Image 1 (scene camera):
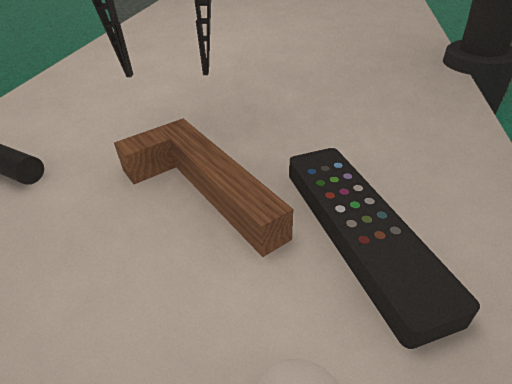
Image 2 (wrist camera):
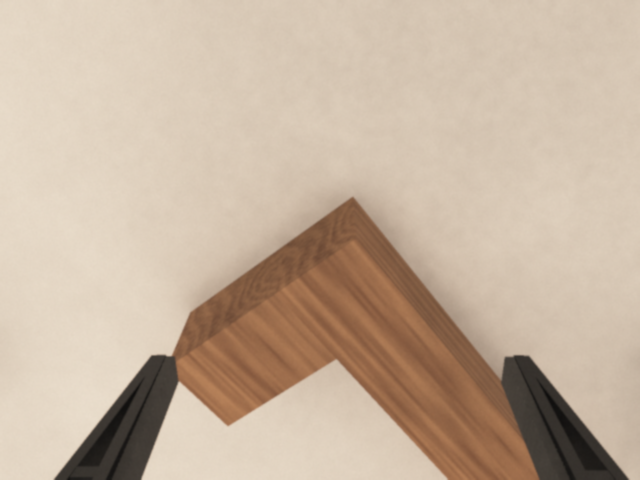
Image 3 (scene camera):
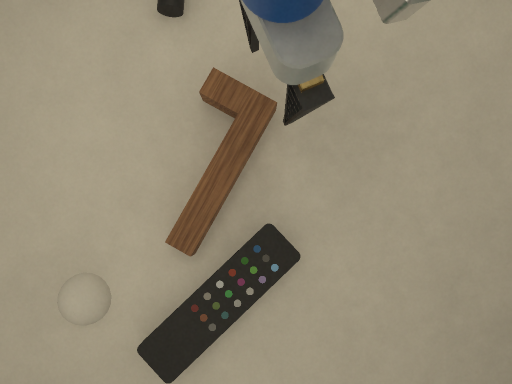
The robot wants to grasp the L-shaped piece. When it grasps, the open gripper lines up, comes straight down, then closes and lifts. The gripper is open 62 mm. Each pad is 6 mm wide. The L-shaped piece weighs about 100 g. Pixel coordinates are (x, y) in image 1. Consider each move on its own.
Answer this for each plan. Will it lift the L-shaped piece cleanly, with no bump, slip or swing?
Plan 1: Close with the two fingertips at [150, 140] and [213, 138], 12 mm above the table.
No
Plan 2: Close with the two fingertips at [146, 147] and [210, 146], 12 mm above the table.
No
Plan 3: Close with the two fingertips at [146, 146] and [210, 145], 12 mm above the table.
No
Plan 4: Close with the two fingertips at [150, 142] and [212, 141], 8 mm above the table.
No
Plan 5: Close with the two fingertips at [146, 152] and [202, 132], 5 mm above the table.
No
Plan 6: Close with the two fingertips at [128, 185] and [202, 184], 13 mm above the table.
No
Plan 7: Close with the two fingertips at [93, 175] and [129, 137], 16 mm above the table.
No
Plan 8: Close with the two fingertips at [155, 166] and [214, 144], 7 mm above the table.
No
